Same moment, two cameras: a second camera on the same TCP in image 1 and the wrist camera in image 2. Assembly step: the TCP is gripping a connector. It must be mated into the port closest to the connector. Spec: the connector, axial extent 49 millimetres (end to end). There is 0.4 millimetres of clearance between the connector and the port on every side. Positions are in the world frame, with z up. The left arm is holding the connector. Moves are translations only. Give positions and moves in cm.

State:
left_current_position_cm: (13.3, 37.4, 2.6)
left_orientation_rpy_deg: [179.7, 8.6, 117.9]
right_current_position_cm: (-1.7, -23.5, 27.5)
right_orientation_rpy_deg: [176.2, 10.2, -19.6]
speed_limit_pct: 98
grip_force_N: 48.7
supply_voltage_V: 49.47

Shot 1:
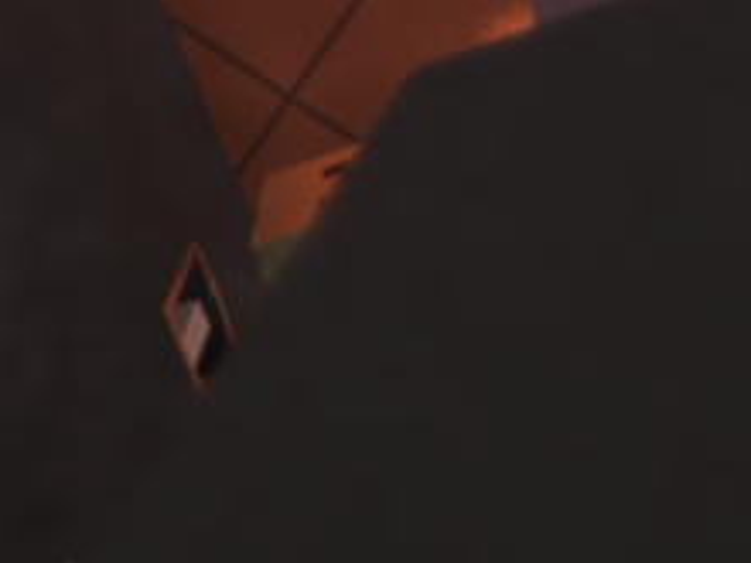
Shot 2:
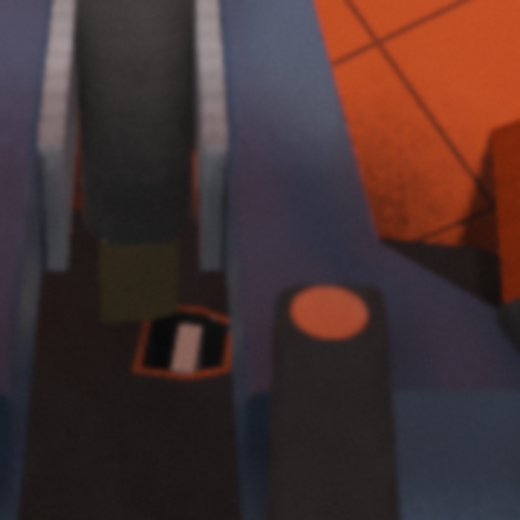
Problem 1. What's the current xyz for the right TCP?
(-1.7, -23.5, 27.5)
